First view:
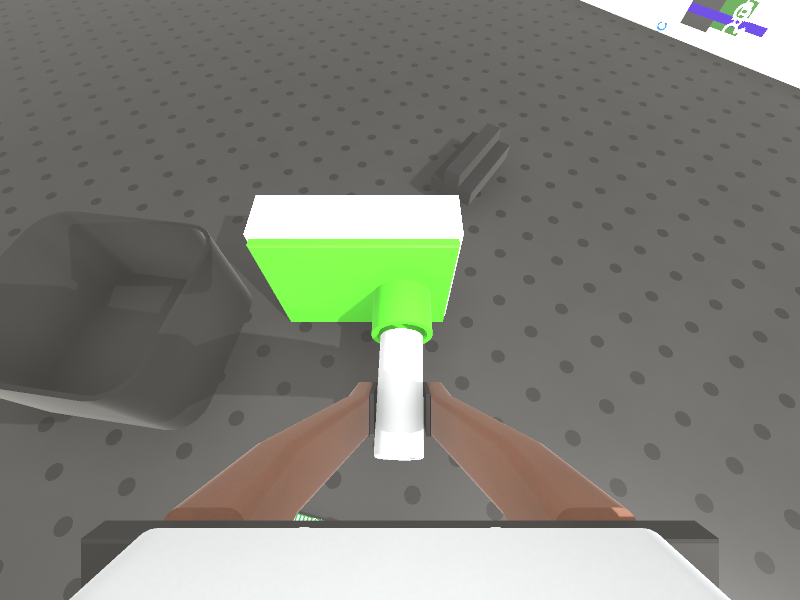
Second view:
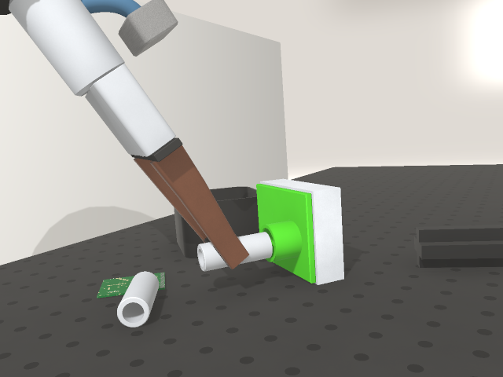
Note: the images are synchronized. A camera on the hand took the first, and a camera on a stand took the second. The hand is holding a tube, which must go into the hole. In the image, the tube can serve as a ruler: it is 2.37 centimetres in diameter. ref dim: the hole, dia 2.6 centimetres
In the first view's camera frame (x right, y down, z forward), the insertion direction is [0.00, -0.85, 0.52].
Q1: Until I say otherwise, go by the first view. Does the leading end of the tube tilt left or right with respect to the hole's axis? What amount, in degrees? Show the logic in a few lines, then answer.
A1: Leading end at (401, 337)
50 mm back along its center line: (399, 431)
If it were straight, that would be at (401, 431)
The difference has a component of 2.6 px left
At about 2.05 px/mm, that's 2.6 / 2.05 = 1.3 mm
Its tail end leans asin(1.3 / 50) = 1° that way, so its leading end points right
Answer: right, 1 degree

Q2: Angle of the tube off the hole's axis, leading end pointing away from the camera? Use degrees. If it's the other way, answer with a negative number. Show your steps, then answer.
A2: If it were straight, the tube would be seen about 65° from end-on
It's seen about 66° from end-on
Its tail end leans 66 - 65 = 1° away from the camera, so its leading end points toward the camera
Answer: -1

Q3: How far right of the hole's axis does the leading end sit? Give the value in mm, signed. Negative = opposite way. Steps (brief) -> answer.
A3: Leading end at (401, 337), hole at (402, 335)
Gap along the axis ≈ 0.6 mm
Pushed straight in, it lands at (401, 336)
Its miss has a component of 0.4 px left
Scale that way ≈ 1.78 px/mm
Offset = 0.4 / 1.78 = 0.2 mm
Answer: -0.2

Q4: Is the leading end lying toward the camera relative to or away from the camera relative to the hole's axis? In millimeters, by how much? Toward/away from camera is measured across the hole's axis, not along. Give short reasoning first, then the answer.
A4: The first view: leading end at (401, 337), hole at (402, 335)
The second view: leading end at (266, 244), hole at (267, 243)
Let g be the gap along the axis, d the offset away from the first view's camera, and s the offset to the right in the first view
s ≈ -0.2 mm
In the first view it looks 1.1 mm out along the axis: 0.9 g + 0.43 d = 1.1
In the second view it looks 1.2 mm across the axis (down is positive): 0.96 d + 0.27 s = 1.2
Solving: g = 0.6 mm, d = 1.3 mm
Answer: away, 1.3 mm
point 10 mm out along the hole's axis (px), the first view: (402, 352)
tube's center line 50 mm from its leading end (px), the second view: (214, 255)
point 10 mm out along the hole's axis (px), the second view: (257, 245)
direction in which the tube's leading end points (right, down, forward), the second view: [0.92, -0.13, 0.37]
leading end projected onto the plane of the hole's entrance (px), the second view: (267, 244)

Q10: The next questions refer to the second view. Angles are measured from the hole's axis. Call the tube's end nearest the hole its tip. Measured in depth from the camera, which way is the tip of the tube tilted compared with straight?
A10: Toward the camera

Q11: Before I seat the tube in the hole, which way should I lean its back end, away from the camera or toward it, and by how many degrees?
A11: Toward the camera, by 2 degrees.
